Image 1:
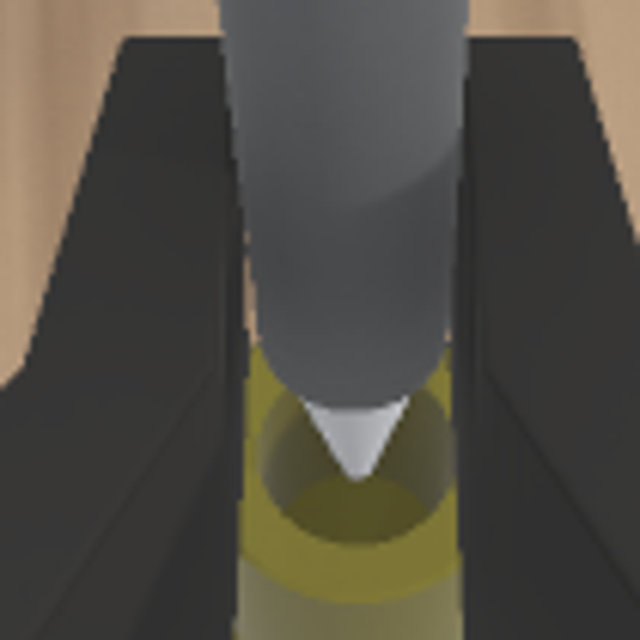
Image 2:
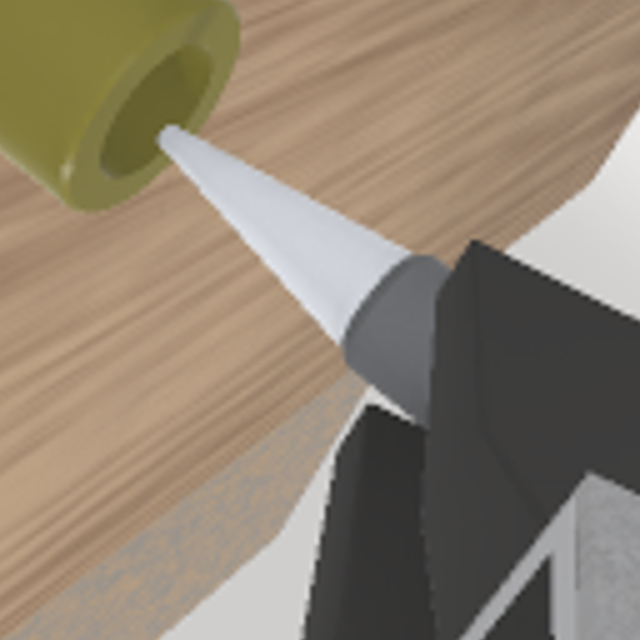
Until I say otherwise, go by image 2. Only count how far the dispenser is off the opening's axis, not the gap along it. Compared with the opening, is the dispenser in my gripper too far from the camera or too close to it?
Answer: It's too close to the camera.

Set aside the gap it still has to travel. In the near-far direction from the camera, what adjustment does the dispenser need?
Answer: Move it farther from the camera.

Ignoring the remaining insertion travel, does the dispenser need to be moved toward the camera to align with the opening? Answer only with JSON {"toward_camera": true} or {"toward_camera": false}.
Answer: {"toward_camera": false}

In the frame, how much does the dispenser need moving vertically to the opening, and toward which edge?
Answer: 0.8 mm, toward the top edge
